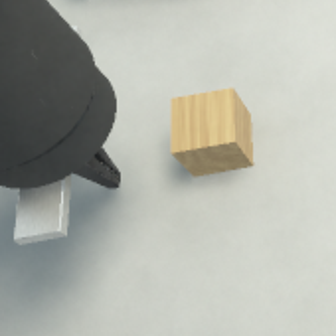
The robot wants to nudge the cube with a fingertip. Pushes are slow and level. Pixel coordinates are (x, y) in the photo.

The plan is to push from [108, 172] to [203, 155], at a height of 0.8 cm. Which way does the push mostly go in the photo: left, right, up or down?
right

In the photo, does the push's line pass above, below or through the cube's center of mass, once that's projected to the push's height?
Below it

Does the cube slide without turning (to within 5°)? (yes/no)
no
